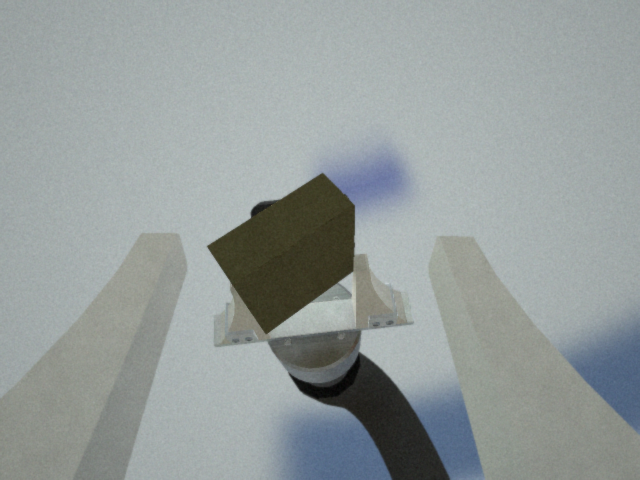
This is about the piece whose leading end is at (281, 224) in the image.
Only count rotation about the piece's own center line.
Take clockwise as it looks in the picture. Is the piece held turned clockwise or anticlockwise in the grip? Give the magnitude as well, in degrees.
Anticlockwise, 31°
